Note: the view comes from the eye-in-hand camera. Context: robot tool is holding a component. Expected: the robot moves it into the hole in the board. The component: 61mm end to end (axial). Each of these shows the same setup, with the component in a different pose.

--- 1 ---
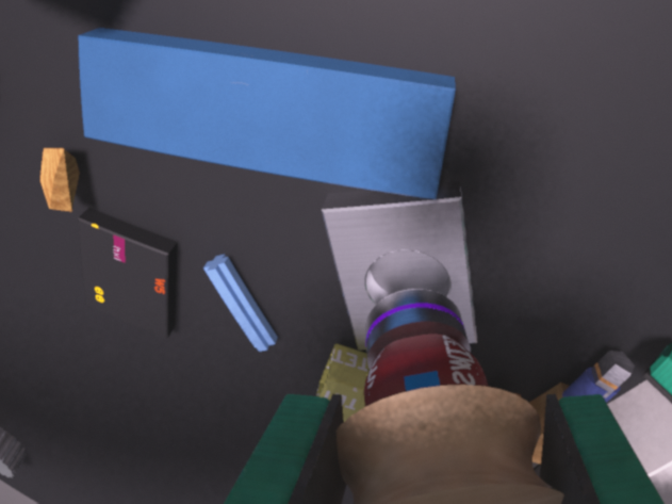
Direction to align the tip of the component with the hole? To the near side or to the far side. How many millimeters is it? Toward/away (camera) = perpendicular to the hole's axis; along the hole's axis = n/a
far side, 9.8 mm
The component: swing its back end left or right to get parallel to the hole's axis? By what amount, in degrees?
left, 9 degrees
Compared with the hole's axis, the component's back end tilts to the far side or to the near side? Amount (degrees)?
far side, 1 degree

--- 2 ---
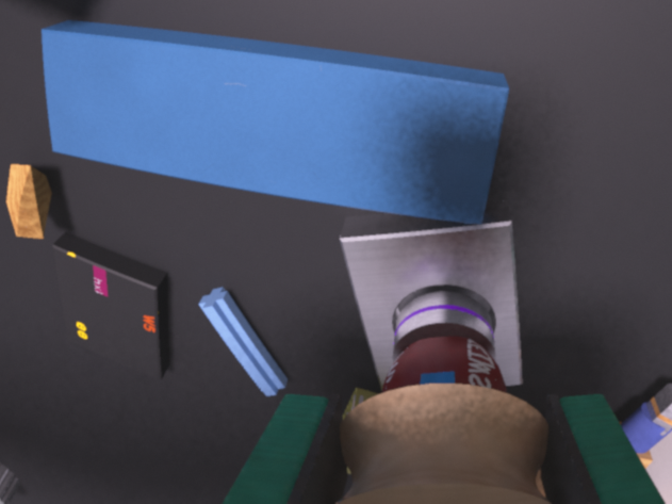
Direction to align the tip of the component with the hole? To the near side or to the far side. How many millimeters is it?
0.0 mm
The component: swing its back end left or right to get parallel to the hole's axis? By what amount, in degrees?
0 degrees
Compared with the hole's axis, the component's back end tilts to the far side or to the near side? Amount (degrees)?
0 degrees

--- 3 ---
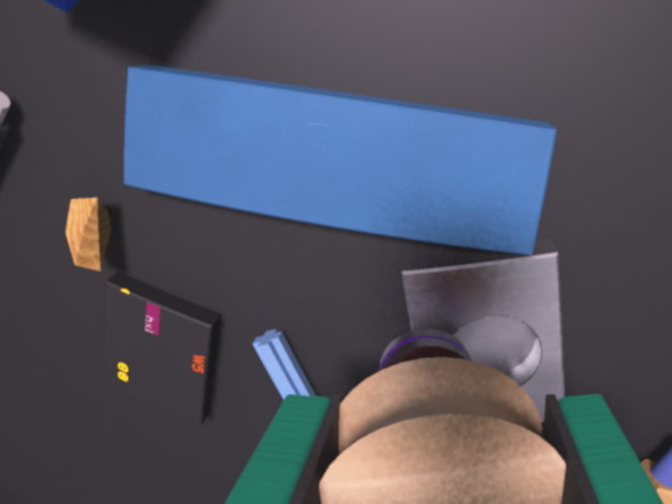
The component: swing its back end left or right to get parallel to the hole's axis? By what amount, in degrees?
left, 5 degrees
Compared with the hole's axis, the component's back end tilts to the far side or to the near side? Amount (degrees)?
near side, 8 degrees

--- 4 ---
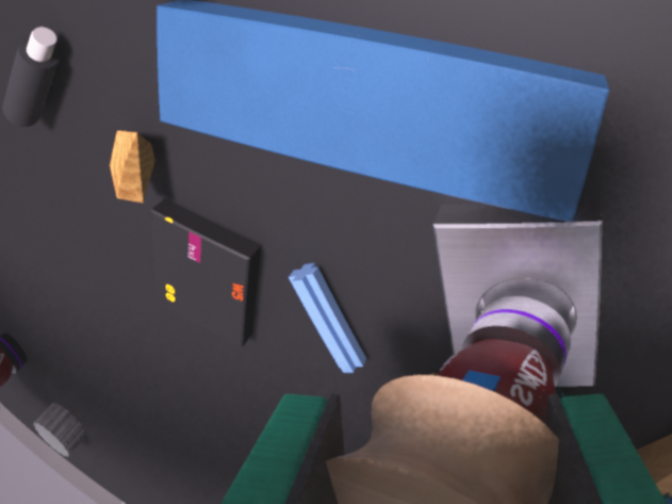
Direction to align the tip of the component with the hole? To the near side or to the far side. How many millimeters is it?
near side, 0.1 mm
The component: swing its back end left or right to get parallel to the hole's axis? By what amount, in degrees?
right, 12 degrees
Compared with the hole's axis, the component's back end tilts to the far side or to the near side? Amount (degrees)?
0 degrees

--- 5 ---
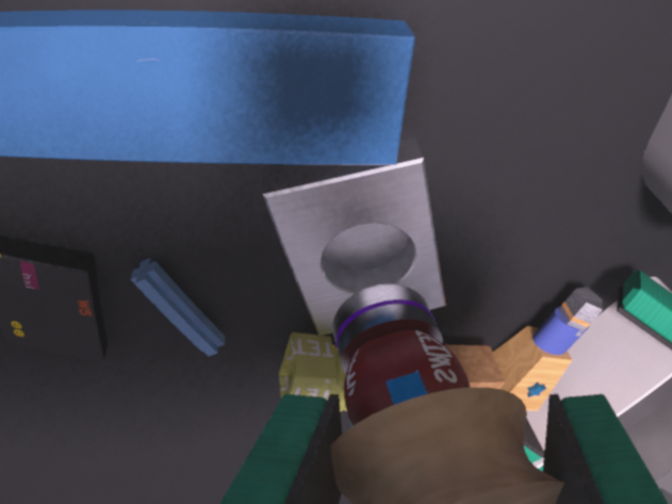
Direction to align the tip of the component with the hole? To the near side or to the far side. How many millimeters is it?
near side, 2.0 mm
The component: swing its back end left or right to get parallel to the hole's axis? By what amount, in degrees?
left, 4 degrees
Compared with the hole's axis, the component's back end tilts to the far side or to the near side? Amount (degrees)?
near side, 2 degrees

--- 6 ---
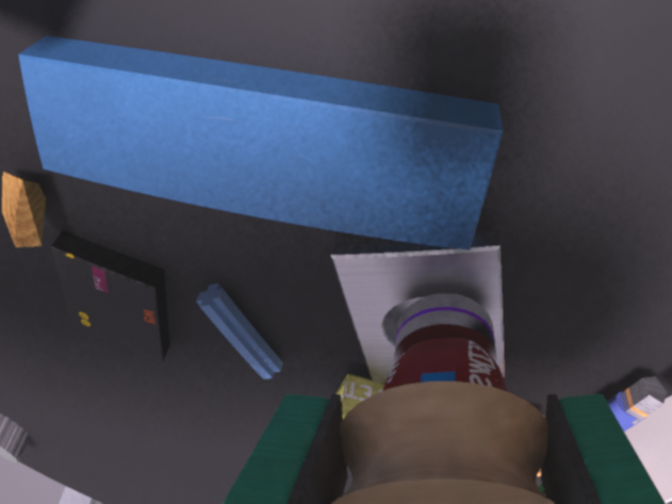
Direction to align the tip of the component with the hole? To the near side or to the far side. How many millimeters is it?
far side, 5.4 mm
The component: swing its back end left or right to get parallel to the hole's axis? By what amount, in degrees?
0 degrees
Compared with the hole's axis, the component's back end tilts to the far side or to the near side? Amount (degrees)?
near side, 11 degrees

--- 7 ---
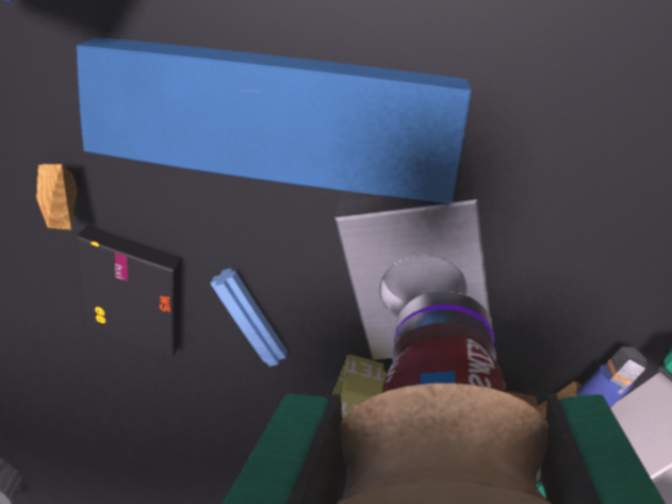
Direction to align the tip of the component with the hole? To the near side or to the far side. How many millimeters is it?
far side, 8.1 mm
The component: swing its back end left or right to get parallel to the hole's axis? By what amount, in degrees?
right, 3 degrees
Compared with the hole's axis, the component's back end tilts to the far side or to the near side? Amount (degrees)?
far side, 1 degree

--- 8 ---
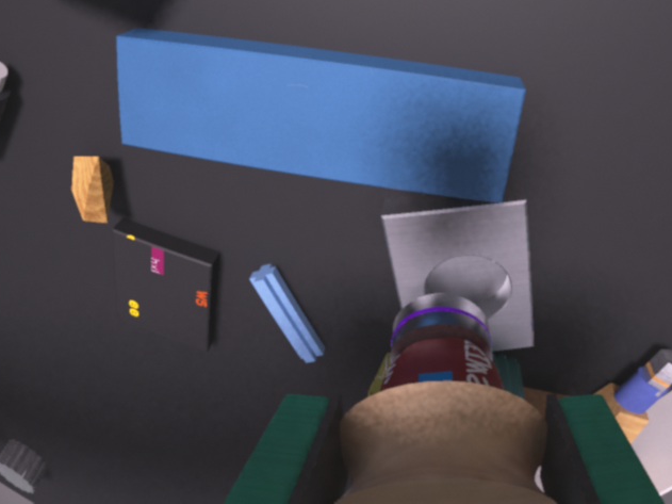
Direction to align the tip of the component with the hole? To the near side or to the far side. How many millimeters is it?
far side, 6.6 mm
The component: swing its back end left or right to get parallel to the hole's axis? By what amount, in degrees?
left, 1 degree
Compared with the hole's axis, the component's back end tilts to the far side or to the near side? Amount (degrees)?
near side, 2 degrees
